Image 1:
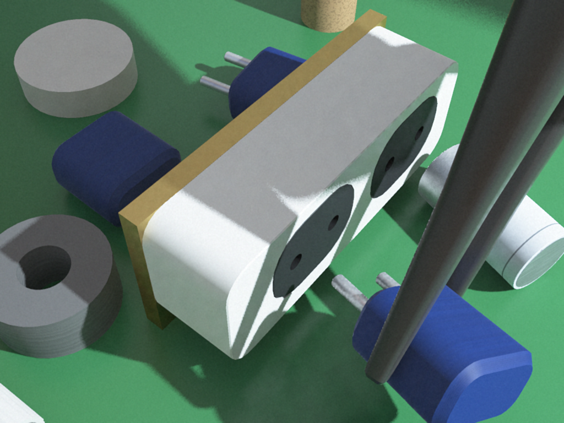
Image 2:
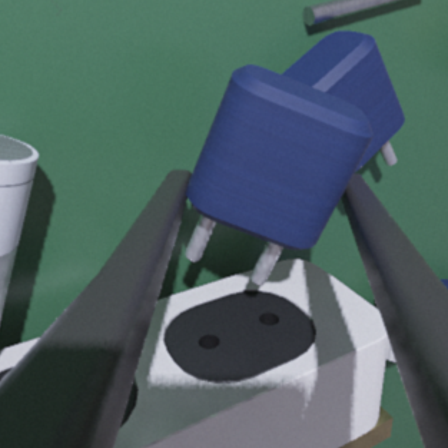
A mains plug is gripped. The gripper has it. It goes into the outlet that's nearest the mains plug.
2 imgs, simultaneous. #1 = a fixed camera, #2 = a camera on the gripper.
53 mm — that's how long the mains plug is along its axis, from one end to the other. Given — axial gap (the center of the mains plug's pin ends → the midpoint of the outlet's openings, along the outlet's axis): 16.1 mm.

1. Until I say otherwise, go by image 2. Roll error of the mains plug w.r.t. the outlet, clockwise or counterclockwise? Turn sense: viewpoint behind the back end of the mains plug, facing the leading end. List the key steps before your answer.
Across its leading end, its midline runs from (184, 254) to (264, 283)
Matched to the outlet, that would run from (187, 270) to (258, 268)
So it's rolled about 33° clockwise
Answer: clockwise
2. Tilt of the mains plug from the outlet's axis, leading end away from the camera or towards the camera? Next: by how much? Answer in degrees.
away, 3°
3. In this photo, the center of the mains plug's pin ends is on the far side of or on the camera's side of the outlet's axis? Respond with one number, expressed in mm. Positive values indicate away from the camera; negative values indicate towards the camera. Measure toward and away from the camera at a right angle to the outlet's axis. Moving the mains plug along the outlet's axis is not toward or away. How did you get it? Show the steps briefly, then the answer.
Image 2: leading end at (224, 269), outlet at (240, 330)
Image 1: leading end at (358, 278), outlet at (315, 241)
Let g be the gap along the axis, d the offset away from image 2's camera, and s the offset to the right in image 2
s ≈ -4.2 mm
In image 2 it looks 15.5 mm out along the axis: 0.78 g + 0.62 d + 0.01 s = 15.5
In image 1 it looks 2.2 mm across the axis (down is positive): 0.88 d + 0.47 s = 2.2
Solving: g = 16.2 mm, d = 4.7 mm
Answer: 4.7
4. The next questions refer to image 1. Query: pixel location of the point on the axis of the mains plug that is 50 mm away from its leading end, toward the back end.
(481, 388)
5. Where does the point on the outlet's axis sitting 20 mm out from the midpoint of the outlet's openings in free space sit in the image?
(369, 276)
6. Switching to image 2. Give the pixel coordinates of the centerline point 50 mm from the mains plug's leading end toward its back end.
(301, 104)
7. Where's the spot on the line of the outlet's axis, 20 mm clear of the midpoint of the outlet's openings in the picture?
(240, 266)
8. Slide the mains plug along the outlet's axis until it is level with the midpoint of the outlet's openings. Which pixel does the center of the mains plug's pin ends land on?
(224, 318)
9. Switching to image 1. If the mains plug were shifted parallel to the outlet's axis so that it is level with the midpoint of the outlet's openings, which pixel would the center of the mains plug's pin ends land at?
(316, 251)
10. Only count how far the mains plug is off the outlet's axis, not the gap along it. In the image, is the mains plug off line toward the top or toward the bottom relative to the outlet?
Toward the bottom
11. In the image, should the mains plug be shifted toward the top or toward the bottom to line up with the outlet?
Toward the top
